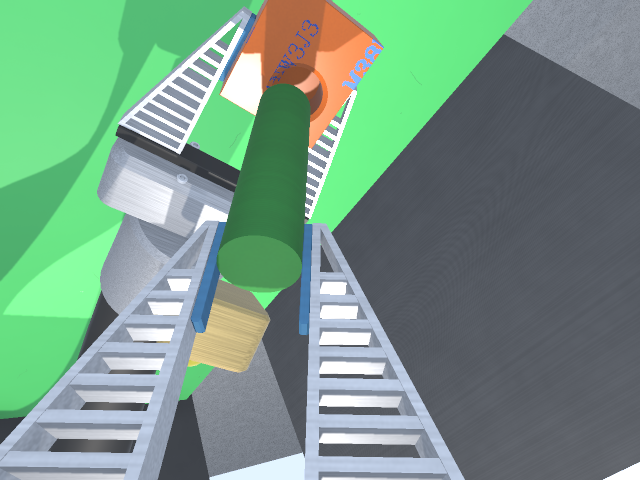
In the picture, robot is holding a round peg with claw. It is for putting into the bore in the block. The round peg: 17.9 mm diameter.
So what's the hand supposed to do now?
Tilt the round peg's rear end 5° right and 4° toward the camera, pivoting on its tip. Shift the round peg 5 mm right and 1 mm toward the camera. Then push it straight in.

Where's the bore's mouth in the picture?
x=297, y=95

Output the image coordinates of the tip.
x=284, y=109

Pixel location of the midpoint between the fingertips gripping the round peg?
x=266, y=228

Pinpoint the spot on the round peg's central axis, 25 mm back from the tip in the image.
x=278, y=146

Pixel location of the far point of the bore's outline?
x=298, y=120

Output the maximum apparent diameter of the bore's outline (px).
53 px

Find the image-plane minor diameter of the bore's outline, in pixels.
52 px

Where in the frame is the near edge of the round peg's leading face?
x=282, y=83

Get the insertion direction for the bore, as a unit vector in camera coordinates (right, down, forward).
[-0.09, -0.65, 0.76]

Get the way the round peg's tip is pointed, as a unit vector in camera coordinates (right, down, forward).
[0.01, -0.70, 0.72]

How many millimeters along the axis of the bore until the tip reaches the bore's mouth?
10 mm

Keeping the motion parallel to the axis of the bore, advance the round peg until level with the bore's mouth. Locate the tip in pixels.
x=284, y=98
